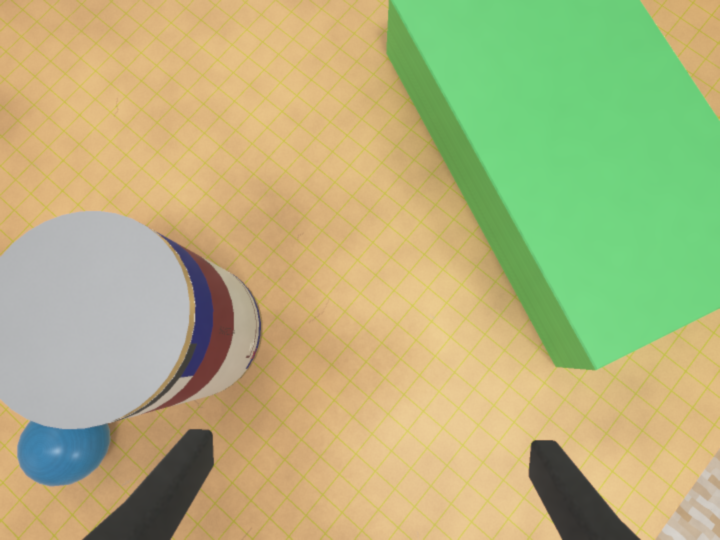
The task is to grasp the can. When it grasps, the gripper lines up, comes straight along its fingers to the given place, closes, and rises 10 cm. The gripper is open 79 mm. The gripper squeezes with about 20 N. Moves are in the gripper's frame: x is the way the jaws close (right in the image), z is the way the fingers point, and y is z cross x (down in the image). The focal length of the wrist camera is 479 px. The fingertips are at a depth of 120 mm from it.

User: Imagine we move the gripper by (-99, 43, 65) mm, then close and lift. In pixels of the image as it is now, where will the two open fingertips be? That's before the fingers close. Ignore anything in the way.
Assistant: (28, 451) and (220, 458)

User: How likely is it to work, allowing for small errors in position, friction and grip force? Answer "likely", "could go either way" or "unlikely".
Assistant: unlikely

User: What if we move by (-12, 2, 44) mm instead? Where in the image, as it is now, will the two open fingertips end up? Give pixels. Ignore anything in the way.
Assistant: (222, 384) and (453, 391)

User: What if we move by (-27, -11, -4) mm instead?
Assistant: (97, 414) and (425, 424)
